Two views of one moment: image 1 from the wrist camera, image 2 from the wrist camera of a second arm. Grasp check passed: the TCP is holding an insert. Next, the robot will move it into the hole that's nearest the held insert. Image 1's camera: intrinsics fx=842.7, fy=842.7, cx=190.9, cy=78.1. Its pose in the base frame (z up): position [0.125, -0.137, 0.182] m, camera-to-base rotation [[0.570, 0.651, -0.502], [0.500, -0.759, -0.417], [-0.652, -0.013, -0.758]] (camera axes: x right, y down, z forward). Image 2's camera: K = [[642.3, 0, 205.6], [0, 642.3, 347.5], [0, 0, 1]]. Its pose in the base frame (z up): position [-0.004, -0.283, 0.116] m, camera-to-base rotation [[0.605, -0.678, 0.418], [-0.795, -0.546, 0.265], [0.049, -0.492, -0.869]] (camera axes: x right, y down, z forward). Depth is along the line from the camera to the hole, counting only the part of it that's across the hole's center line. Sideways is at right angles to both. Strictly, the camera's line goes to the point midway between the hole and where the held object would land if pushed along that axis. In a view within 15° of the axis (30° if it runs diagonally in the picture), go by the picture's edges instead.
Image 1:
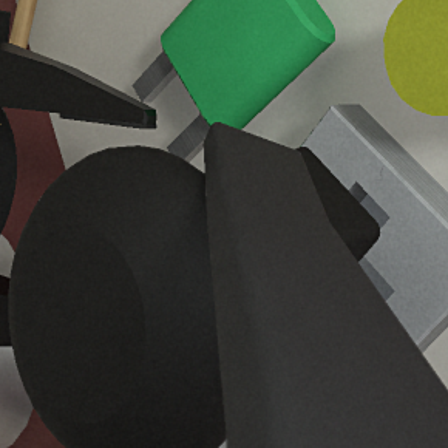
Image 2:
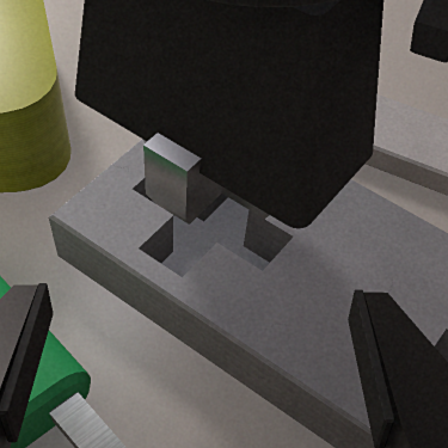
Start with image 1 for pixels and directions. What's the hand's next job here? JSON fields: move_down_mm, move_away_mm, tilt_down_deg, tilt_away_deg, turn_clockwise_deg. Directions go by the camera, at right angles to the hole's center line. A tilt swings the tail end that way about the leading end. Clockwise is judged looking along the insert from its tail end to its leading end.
{"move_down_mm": -0.7, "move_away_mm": 0.4, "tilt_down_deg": 0, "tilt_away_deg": 0, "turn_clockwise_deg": 0}
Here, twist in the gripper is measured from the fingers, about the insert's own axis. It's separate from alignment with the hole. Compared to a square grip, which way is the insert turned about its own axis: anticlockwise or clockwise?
clockwise
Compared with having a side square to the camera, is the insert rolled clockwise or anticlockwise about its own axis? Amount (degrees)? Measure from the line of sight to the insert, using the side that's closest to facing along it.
anticlockwise, 29 degrees
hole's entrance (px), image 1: (329, 250)
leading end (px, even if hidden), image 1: (305, 260)
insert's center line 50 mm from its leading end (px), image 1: (148, 303)
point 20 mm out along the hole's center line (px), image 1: (280, 263)
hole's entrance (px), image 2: (211, 212)
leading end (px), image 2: (217, 171)
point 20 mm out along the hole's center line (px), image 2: (217, 137)
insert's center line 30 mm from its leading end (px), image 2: (229, 27)
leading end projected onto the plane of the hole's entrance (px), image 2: (213, 210)
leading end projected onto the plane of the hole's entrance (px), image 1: (332, 252)
